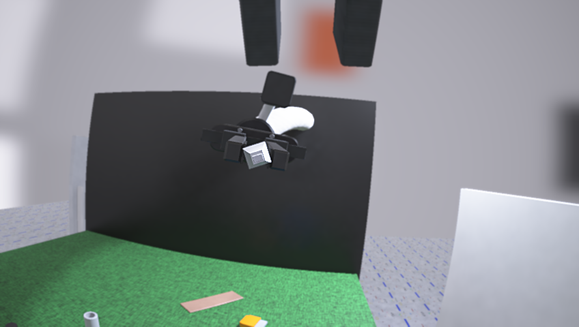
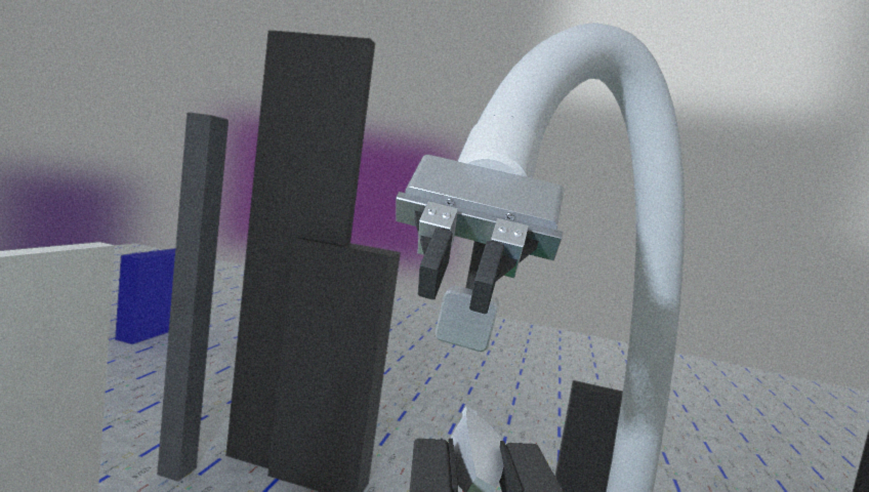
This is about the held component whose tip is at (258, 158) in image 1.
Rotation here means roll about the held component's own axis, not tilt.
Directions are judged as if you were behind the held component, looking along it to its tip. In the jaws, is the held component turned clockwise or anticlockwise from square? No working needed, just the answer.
clockwise
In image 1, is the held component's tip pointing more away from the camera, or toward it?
toward
